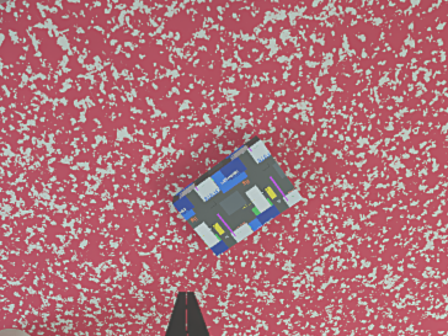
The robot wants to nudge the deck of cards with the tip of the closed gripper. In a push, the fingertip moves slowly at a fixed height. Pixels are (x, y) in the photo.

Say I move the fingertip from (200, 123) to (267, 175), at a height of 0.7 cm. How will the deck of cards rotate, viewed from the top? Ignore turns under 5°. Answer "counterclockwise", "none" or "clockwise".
clockwise
